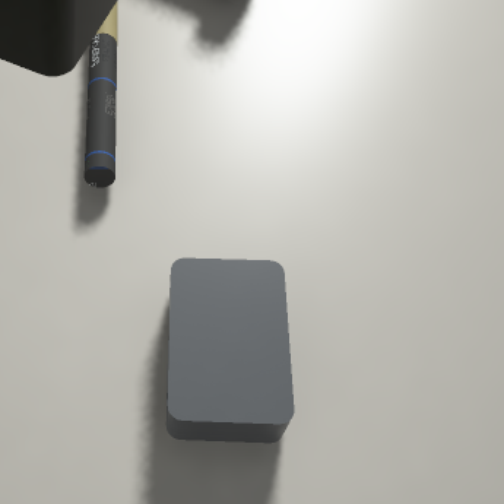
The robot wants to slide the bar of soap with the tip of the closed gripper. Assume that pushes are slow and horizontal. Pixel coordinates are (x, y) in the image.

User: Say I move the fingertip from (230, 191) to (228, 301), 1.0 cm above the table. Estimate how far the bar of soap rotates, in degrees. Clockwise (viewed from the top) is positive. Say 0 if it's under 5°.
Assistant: 0

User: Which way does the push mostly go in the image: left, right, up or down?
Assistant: down
